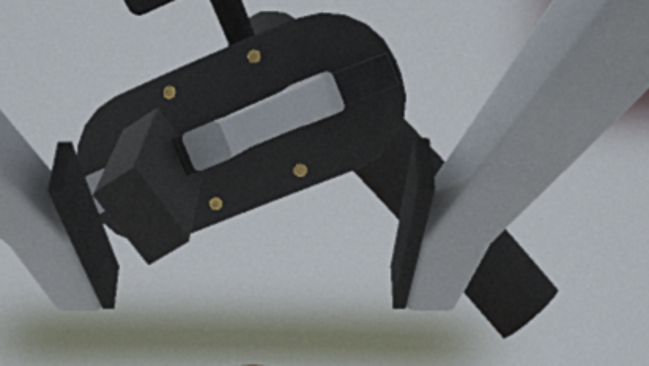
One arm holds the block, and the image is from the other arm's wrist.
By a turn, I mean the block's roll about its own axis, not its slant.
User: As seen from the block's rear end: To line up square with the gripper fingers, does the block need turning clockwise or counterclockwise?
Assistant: counterclockwise
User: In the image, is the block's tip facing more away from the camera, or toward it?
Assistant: toward
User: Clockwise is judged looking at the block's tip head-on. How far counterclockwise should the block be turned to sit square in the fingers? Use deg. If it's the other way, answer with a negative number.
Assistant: -9
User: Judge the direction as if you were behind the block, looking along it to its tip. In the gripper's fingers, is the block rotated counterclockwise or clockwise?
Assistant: clockwise
